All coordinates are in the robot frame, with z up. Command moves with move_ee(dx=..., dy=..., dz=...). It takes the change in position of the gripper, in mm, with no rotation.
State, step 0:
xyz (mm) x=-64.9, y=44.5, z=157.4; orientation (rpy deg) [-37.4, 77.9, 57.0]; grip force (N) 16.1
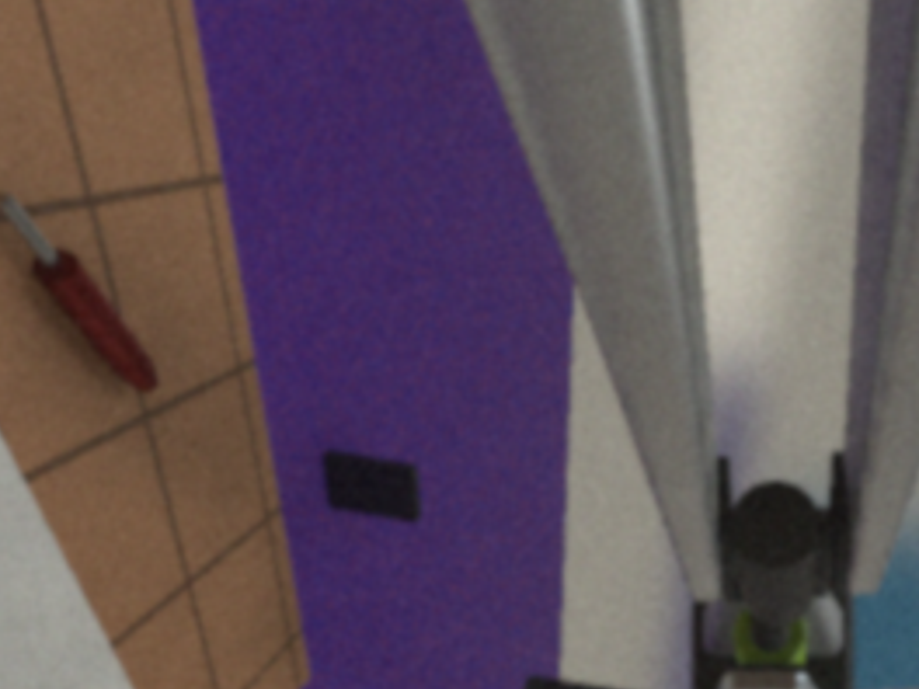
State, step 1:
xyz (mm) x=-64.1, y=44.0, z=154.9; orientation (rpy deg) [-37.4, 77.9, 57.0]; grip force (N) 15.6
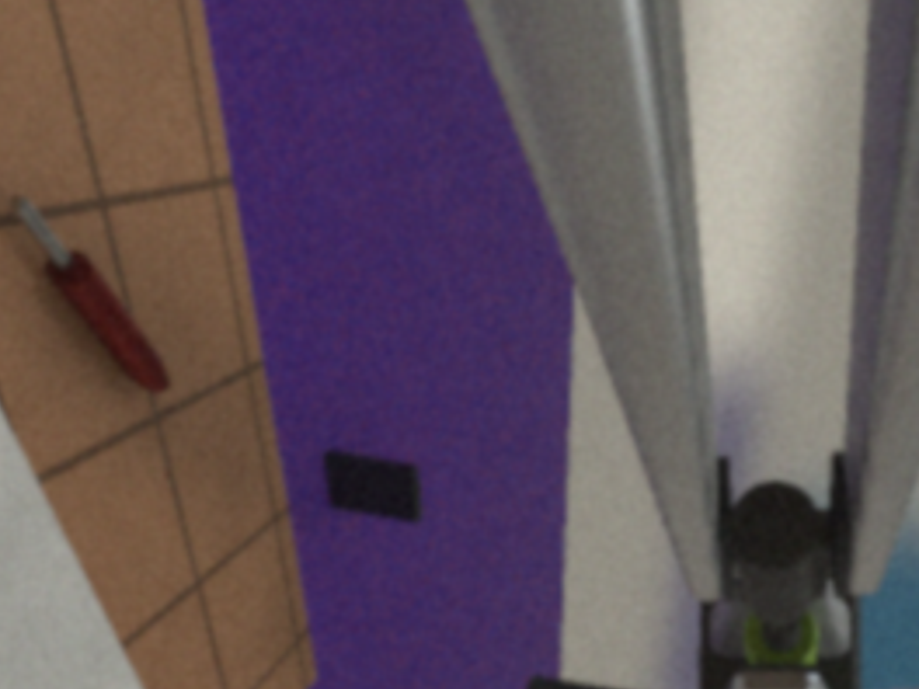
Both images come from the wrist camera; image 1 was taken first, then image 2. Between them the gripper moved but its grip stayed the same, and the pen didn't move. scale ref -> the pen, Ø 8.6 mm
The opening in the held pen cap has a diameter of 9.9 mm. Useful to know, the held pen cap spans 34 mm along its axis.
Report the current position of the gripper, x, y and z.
x=-64.1, y=44.0, z=154.9
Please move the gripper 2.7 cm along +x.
move_ee(dx=27.0, dy=0.0, dz=0.0)
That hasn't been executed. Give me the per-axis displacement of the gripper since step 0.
x=0.8, y=-0.5, z=-2.5
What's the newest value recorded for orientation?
[-37.4, 77.9, 57.0]
